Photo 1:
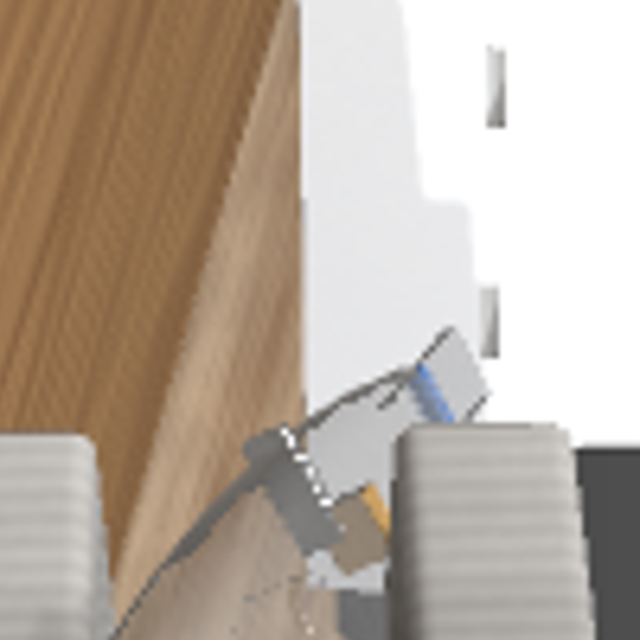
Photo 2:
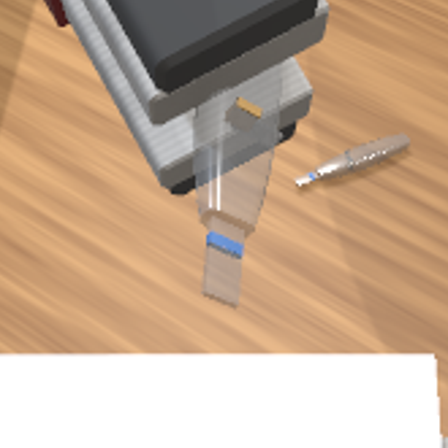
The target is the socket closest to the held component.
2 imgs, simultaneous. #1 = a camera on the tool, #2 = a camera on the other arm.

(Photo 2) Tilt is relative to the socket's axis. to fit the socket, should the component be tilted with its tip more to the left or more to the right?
right

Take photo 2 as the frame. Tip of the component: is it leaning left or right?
Left.

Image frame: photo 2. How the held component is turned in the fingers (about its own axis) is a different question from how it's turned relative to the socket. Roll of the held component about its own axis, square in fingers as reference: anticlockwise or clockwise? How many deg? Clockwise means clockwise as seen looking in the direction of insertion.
anticlockwise, 30 degrees

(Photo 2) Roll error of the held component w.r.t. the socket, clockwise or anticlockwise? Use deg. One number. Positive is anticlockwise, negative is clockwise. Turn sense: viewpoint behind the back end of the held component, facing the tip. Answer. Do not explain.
31

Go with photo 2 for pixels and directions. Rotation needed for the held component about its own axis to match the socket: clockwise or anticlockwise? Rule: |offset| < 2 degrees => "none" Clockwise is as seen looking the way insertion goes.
clockwise

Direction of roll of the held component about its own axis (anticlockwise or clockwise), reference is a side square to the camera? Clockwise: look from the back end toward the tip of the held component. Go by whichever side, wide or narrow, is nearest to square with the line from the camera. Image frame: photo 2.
anticlockwise

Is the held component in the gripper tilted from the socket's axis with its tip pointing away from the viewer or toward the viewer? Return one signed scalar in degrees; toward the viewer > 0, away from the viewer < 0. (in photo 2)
7
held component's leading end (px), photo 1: [467, 361]
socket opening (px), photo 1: [489, 322]
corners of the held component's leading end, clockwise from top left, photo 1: [442, 330], [455, 324], [492, 391], [479, 397]
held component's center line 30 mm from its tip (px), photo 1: [314, 561]
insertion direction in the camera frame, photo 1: [0.18, -0.46, 0.87]
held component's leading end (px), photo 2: [220, 300]
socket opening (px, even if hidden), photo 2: [198, 393]
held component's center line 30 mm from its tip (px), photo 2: [237, 108]
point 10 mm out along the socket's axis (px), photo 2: [198, 314]
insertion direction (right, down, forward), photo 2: [0.00, 0.96, -0.30]
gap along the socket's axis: 11.8 mm
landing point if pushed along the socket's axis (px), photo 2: [220, 393]
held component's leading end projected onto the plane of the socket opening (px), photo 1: [489, 286]

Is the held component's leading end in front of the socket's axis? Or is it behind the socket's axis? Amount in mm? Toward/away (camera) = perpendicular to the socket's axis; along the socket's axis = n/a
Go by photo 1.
in front, 2.4 mm

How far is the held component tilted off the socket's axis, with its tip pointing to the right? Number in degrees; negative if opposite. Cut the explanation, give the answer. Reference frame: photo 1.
8

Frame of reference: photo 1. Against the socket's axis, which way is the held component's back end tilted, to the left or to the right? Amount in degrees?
left, 8 degrees
